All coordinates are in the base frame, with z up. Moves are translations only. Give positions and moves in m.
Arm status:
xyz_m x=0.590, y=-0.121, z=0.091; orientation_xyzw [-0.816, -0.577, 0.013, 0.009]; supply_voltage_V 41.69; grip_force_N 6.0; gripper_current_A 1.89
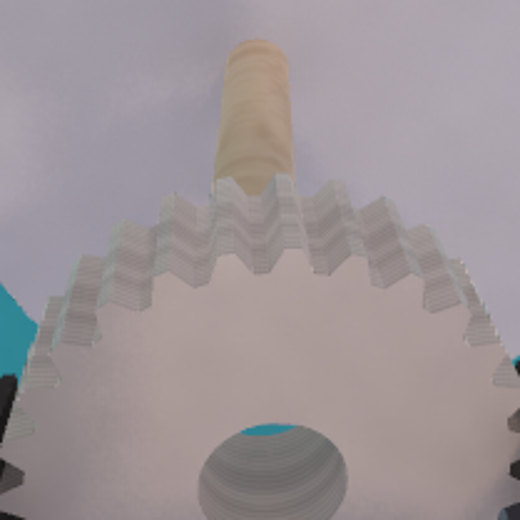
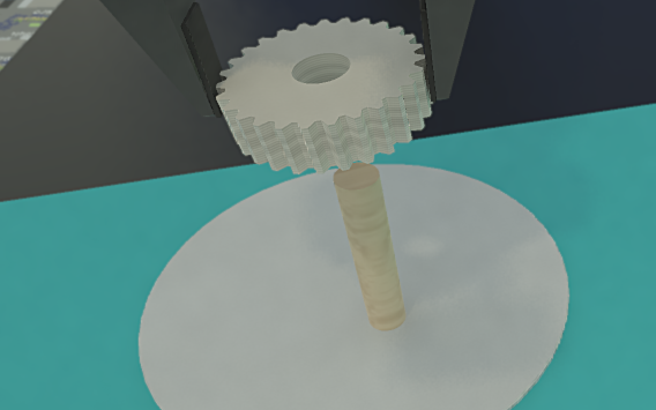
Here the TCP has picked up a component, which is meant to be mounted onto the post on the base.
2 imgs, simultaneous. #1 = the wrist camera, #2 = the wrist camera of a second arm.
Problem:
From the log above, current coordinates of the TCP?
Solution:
x=0.590, y=-0.121, z=0.091
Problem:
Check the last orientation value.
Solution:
[-0.816, -0.577, 0.013, 0.009]
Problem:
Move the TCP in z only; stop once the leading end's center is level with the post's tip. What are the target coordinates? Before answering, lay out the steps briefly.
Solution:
Now at x=0.590, y=-0.121, z=0.091
Move by x=0.000, y=0.000, z=-0.021
x: 0.590 + 0.000 = 0.590
y: -0.121 + 0.000 = -0.121
z: 0.091 - 0.021 = 0.070
Answer: x=0.590, y=-0.121, z=0.070
